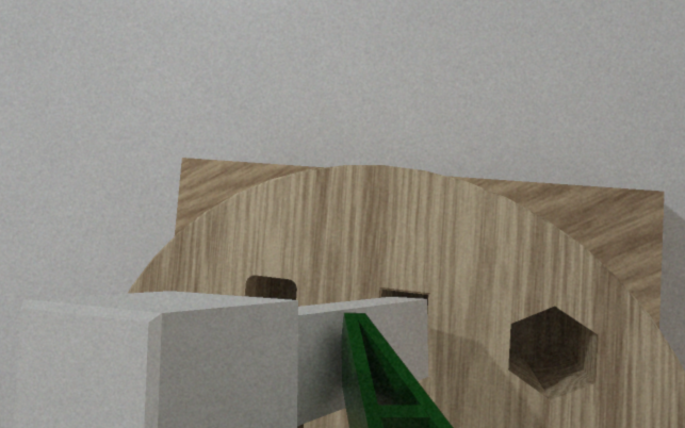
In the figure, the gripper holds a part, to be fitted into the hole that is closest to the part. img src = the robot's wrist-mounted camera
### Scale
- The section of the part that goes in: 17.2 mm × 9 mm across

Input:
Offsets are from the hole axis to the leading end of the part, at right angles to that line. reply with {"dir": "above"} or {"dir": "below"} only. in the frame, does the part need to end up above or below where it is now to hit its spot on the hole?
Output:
{"dir": "below"}

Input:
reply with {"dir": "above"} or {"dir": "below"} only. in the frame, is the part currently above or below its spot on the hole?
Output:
{"dir": "above"}

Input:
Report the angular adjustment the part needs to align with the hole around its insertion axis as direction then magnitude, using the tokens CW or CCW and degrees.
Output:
CW 5

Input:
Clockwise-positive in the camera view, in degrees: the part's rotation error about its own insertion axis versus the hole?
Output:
-5°

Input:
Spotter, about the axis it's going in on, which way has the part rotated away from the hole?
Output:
Counterclockwise

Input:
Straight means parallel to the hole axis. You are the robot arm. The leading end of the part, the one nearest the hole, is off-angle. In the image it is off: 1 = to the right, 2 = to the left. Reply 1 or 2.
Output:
1

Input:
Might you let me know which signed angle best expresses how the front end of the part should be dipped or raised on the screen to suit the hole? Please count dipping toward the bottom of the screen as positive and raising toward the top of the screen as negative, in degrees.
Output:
-3°

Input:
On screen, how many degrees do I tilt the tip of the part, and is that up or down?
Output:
3°, up

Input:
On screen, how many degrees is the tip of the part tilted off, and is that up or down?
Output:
3°, down

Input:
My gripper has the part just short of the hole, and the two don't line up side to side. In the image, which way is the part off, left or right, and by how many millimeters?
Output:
Right, 2.1 mm
